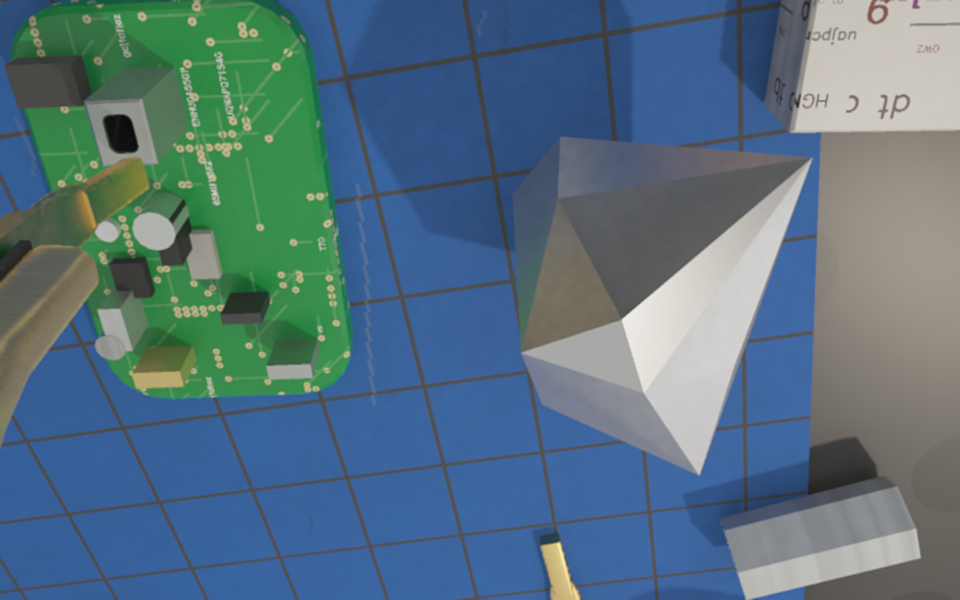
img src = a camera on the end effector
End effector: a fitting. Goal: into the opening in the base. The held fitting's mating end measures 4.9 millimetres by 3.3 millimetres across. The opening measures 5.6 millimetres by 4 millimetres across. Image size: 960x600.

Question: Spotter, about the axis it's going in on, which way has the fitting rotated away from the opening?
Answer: Counterclockwise
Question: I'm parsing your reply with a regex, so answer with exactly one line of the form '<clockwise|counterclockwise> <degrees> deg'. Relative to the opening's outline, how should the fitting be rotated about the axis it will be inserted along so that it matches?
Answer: clockwise 5 deg
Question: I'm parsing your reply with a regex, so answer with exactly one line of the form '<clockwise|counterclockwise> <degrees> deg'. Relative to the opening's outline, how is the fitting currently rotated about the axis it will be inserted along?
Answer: counterclockwise 5 deg
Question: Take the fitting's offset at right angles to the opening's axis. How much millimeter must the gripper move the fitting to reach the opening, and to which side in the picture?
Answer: 4 mm to the left
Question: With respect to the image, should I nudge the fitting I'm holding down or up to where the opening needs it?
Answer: up
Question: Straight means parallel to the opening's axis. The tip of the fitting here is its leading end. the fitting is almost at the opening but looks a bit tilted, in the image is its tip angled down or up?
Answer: its tip is angled down.
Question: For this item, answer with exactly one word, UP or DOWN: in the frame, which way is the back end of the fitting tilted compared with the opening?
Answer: UP
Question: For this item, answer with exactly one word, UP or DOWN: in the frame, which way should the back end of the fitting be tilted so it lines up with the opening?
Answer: DOWN
